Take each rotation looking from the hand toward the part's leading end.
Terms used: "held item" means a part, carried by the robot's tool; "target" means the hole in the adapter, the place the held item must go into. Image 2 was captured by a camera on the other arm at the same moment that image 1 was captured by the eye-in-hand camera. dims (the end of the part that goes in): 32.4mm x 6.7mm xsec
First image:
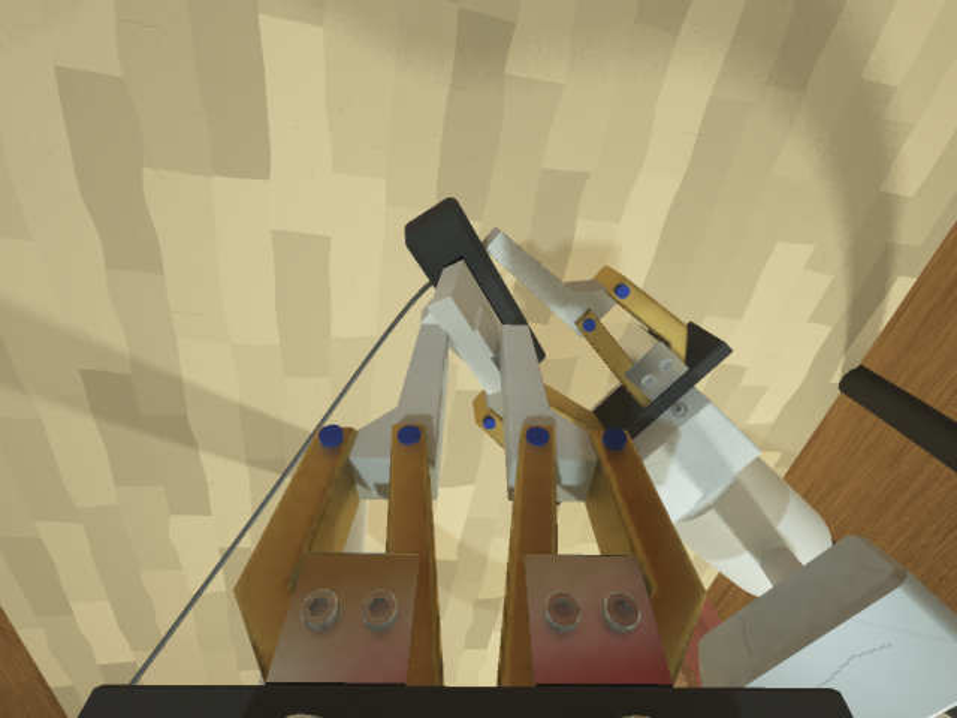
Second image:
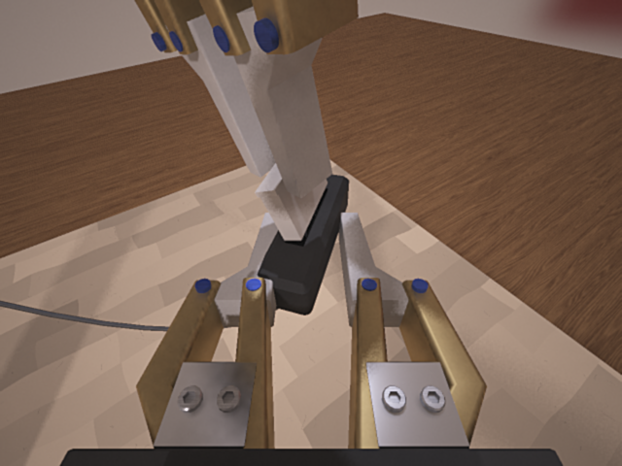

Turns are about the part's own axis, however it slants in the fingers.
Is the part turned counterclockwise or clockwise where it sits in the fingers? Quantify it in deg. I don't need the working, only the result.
Counterclockwise, 30°
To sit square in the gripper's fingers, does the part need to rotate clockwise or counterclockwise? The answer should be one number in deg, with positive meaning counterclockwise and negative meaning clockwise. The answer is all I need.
-30
